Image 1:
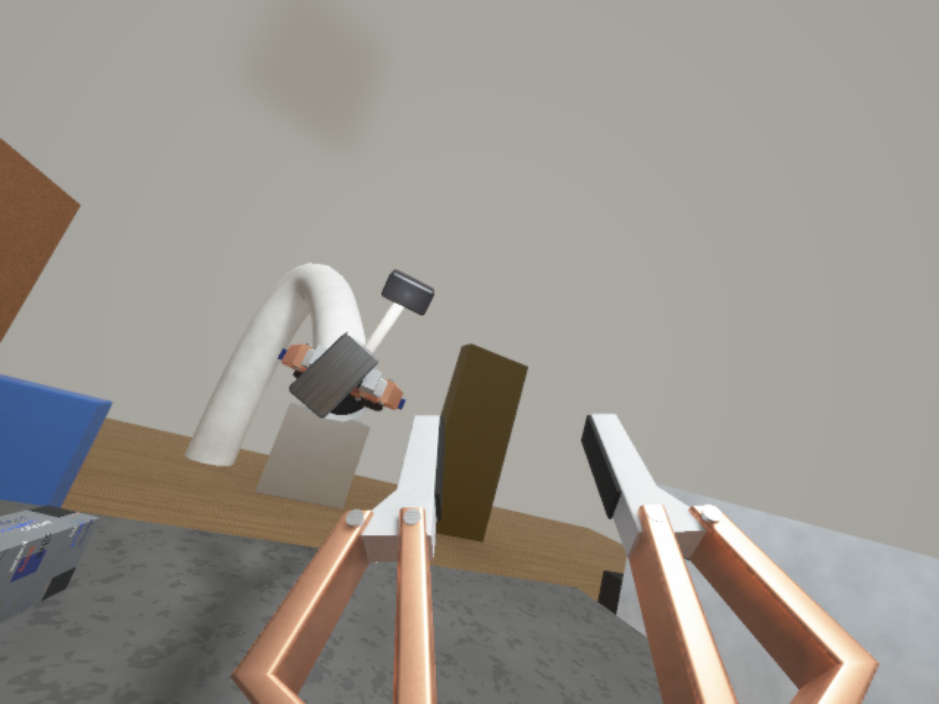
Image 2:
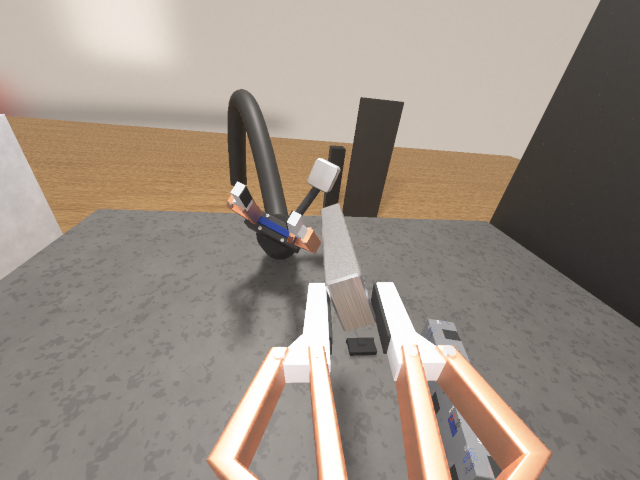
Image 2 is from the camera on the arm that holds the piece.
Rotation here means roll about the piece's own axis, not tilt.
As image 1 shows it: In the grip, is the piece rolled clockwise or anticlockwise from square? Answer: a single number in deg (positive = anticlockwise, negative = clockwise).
-19
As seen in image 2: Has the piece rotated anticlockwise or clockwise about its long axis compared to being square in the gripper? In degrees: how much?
anticlockwise, 19°
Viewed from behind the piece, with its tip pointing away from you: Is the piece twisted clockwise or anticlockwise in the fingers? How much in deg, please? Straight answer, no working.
anticlockwise, 19°
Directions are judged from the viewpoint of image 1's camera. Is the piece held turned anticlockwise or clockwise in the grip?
clockwise
